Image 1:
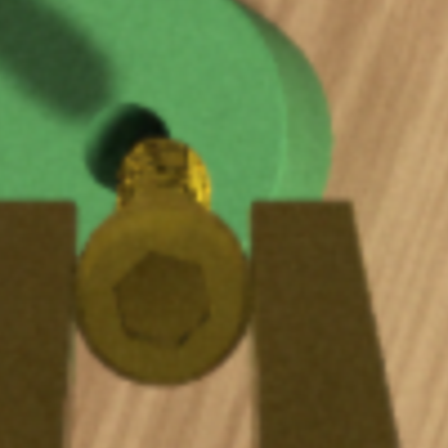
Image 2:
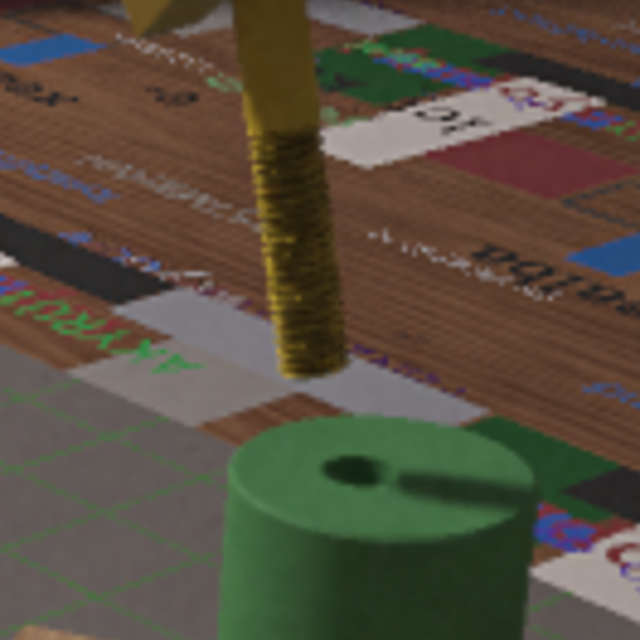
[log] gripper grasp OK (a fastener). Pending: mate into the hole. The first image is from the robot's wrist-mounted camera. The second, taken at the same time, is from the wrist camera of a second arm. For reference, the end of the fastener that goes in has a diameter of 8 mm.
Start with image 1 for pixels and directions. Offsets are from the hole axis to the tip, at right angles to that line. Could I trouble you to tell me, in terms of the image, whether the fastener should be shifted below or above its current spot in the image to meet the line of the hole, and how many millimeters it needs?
Above, 3 mm
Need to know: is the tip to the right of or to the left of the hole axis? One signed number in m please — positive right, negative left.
0.005
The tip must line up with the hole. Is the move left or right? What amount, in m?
left, 0.005 m
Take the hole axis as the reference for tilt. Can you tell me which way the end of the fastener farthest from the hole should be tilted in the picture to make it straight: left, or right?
Left
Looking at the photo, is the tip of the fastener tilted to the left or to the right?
To the left.
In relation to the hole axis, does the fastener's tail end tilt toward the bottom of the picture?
yes
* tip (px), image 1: (163,180)
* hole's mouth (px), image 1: (127,148)
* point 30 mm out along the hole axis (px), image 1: (73,144)
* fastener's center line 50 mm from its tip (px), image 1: (163,296)
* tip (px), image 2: (314,368)
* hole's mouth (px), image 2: (359,471)
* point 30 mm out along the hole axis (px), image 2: (382,209)
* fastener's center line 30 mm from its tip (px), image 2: (280,95)
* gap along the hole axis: 0.012 m
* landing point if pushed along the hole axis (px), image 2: (307,467)
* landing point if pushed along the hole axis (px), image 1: (180,180)
